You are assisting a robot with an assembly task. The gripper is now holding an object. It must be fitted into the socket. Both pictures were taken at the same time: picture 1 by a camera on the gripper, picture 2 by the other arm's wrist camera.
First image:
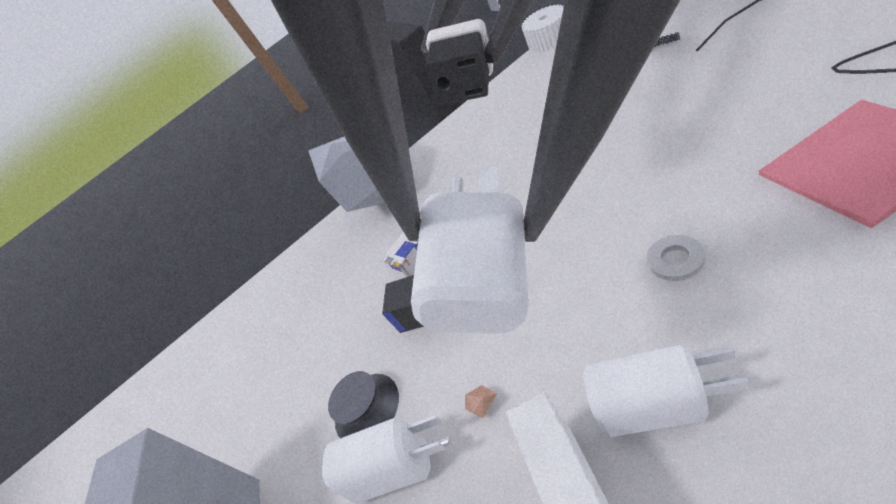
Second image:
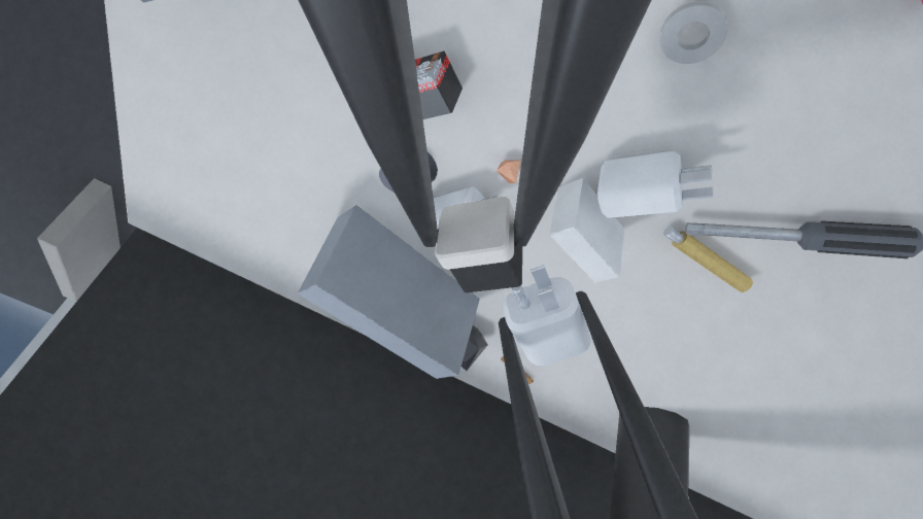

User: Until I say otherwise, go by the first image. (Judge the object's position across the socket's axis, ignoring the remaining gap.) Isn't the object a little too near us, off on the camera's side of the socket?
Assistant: No
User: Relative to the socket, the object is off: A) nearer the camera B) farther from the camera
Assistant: B
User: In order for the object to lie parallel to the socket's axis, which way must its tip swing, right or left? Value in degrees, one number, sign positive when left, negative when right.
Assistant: -1
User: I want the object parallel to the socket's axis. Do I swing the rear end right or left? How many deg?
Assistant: left, 1°
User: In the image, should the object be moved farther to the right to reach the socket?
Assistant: No
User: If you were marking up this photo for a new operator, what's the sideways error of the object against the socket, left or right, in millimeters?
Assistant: Right, 9.3 mm
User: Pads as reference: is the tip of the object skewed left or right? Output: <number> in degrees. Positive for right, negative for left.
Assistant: 1
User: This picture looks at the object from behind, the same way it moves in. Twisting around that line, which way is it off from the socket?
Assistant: Clockwise.
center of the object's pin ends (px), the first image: (473, 180)
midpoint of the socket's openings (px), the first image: (457, 80)
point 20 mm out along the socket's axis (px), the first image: (453, 111)
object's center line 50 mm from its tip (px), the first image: (469, 295)
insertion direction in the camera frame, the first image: [0.08, -0.78, 0.62]
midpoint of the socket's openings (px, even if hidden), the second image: (493, 267)
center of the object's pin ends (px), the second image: (529, 283)
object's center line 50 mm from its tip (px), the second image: (554, 335)
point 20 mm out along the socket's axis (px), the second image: (507, 296)
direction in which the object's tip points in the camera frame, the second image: [-0.35, -0.56, -0.75]
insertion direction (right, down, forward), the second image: [-0.33, -0.57, -0.75]
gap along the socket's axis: 39.0 mm
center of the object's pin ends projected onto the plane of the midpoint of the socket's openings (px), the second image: (505, 227)
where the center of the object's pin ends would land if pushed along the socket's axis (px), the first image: (477, 116)
